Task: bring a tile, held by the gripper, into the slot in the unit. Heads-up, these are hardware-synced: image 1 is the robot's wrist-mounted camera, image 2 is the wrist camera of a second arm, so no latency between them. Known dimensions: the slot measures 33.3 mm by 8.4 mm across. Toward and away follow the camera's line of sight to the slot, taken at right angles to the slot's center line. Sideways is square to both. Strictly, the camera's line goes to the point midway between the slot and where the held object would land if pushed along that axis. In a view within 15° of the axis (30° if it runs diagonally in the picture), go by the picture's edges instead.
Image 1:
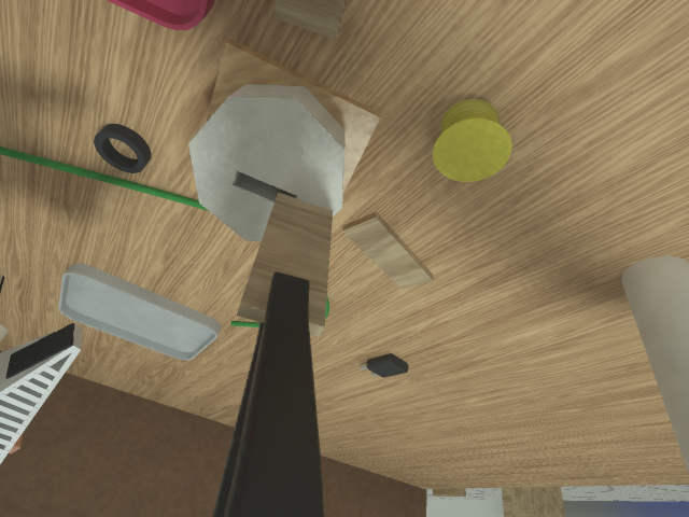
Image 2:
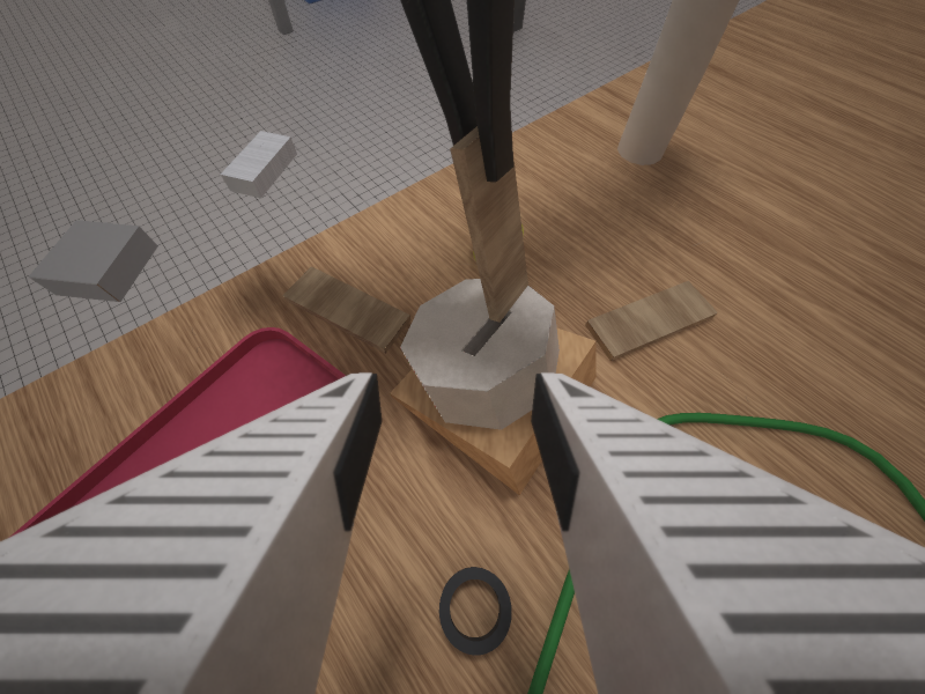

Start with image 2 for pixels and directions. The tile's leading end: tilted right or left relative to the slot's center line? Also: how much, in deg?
Left, 2 deg
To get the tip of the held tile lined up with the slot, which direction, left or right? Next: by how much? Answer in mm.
Left, 15.3 mm
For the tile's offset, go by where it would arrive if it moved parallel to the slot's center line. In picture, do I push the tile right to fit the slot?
No
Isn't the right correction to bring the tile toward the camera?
Yes
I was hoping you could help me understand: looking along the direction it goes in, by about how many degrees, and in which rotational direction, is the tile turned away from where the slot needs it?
4° counterclockwise
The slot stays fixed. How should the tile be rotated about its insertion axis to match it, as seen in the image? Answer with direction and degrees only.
clockwise 4 degrees
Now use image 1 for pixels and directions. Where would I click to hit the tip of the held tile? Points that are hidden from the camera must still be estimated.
(304, 206)
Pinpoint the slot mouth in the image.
(265, 190)
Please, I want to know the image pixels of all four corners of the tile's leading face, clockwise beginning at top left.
(277, 192), (332, 210), (329, 219), (275, 201)
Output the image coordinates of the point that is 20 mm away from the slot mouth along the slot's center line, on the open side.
(257, 207)
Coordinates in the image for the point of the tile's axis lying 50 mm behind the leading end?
(293, 259)
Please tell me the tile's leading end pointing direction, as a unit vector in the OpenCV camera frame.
[0.01, -0.58, 0.81]
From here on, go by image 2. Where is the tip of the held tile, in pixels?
(509, 301)
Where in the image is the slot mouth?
(487, 330)
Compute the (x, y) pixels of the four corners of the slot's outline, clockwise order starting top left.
(498, 307), (511, 311), (474, 355), (461, 350)
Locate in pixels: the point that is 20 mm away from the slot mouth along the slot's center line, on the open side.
(478, 302)
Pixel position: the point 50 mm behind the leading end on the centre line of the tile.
(495, 219)
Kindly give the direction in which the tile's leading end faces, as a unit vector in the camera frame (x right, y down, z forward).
[0.23, 0.64, 0.73]
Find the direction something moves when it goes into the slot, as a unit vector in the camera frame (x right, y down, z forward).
[0.27, 0.64, 0.72]
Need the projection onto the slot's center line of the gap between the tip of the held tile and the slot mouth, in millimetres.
0.6 mm
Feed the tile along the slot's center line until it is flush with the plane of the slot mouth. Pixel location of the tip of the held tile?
(509, 302)
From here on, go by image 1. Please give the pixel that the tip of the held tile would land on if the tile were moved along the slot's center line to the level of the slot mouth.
(304, 205)
